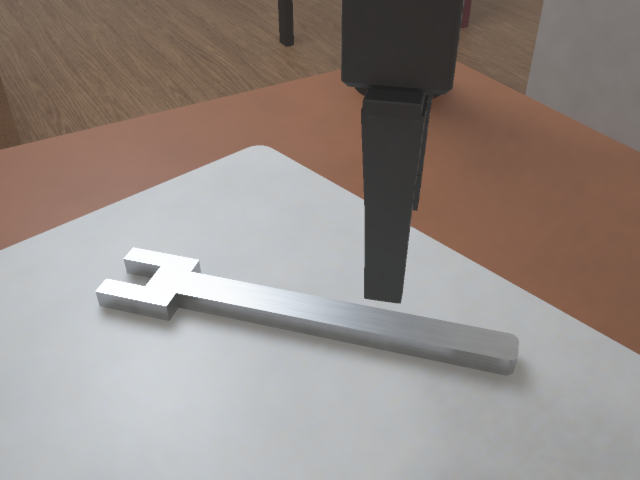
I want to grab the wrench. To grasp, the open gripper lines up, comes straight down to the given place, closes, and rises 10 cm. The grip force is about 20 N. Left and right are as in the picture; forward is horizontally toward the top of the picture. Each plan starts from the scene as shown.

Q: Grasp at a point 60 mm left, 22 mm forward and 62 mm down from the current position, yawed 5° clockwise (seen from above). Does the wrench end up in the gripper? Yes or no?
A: Yes

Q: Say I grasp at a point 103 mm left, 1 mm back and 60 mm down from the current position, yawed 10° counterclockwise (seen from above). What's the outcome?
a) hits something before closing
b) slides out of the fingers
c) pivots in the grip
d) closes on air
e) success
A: a

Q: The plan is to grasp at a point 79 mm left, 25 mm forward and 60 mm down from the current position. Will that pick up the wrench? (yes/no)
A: yes

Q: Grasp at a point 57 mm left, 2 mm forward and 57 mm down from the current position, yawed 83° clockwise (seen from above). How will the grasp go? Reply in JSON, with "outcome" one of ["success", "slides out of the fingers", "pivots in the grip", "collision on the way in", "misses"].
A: {"outcome": "collision on the way in"}

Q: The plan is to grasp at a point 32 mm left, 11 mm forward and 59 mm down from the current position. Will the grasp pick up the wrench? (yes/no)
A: yes

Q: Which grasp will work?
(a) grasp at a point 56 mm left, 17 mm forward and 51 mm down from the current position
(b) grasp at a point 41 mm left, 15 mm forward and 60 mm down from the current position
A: (b)

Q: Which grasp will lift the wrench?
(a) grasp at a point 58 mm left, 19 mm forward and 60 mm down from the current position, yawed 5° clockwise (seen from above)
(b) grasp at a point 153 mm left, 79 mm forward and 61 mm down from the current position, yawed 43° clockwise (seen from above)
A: (a)

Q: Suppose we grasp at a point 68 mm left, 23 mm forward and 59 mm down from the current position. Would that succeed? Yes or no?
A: Yes
